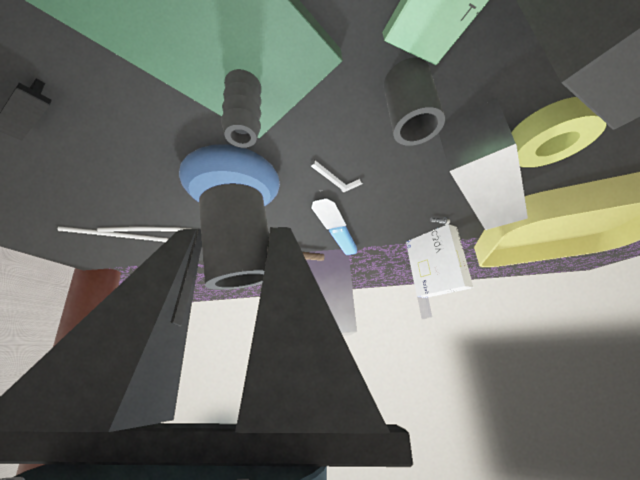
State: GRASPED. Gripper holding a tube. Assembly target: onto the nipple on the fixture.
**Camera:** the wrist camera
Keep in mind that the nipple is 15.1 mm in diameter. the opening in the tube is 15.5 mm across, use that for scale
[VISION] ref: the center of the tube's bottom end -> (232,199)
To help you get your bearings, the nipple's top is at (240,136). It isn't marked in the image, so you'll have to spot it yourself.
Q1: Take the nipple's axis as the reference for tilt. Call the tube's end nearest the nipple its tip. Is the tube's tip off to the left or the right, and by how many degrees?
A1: The left, 8.3°
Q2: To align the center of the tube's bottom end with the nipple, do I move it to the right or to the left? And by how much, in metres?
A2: right, 0.0017 m
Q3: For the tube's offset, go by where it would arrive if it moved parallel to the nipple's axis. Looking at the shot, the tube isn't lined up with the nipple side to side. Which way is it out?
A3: Left
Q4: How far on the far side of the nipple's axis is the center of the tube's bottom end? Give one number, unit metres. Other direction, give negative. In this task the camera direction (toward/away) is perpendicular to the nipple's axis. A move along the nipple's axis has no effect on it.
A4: -0.0005
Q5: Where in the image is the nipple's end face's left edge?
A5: (224,133)
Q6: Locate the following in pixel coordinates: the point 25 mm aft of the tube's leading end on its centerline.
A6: (240,269)
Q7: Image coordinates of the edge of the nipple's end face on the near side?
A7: (241,125)
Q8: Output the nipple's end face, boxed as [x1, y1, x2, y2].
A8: [224, 124, 256, 147]
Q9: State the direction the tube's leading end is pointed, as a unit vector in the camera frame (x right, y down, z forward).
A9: [-0.21, -0.93, 0.31]
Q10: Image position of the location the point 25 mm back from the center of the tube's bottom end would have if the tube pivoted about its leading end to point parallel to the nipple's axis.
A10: (228,270)
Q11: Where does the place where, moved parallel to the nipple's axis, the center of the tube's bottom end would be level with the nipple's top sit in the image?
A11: (236,134)
